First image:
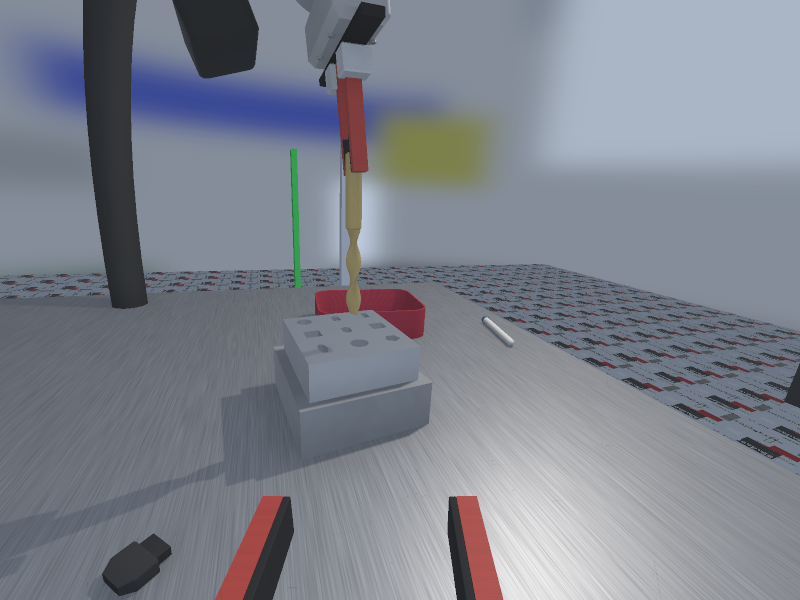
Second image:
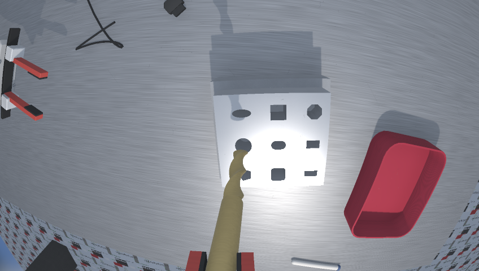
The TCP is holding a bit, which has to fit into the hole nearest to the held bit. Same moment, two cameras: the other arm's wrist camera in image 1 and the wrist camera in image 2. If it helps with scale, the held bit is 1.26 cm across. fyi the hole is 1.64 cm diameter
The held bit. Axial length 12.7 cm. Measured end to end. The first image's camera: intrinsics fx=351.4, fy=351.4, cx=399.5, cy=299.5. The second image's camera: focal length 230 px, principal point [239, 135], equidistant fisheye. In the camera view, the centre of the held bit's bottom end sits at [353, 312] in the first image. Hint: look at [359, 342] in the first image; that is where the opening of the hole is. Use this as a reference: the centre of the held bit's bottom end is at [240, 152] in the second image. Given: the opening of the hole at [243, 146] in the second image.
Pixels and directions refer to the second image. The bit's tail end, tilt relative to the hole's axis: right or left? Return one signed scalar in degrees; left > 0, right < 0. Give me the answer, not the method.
-1
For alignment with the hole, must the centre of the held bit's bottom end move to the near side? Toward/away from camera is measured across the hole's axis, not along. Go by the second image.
No
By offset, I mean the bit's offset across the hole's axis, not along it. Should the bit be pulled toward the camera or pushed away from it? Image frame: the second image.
pushed
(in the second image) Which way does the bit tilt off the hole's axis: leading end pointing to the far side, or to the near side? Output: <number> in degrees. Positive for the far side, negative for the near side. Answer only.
0
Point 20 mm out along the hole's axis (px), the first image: [359, 321]
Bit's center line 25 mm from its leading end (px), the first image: [353, 284]
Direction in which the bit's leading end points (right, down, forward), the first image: [-0.04, 0.96, 0.26]
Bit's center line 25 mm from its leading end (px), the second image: [238, 166]
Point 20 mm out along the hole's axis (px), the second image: [241, 154]
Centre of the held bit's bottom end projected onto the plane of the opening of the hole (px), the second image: [243, 140]
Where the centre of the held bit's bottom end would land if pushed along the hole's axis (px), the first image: [352, 343]
